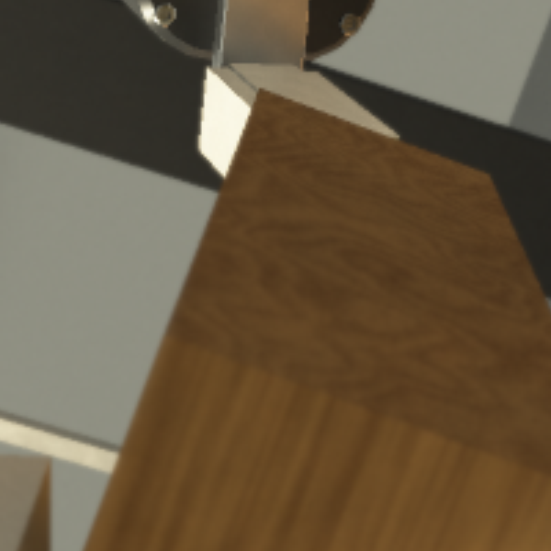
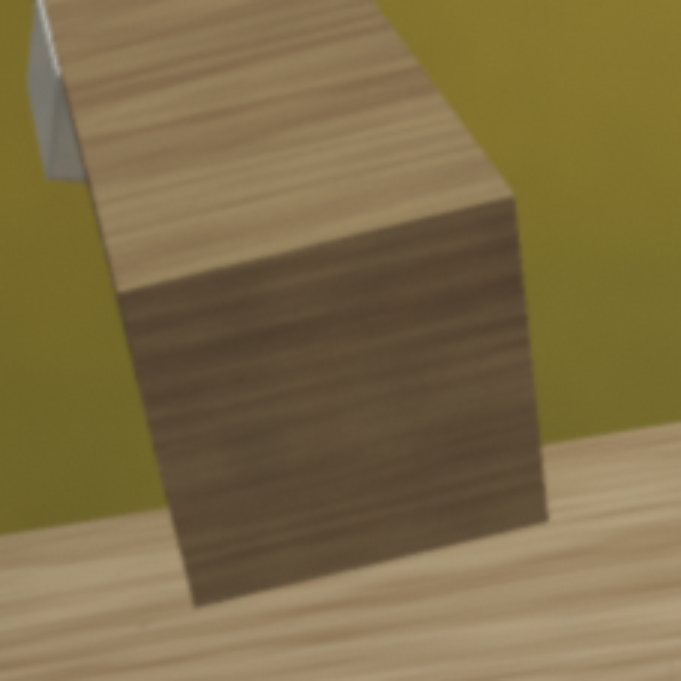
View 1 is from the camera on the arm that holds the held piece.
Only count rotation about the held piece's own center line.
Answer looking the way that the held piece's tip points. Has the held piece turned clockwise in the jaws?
yes

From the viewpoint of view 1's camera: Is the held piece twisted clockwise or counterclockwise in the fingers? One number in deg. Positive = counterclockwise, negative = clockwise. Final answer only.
-19

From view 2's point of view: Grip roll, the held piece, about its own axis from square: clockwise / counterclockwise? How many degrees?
counterclockwise, 19°
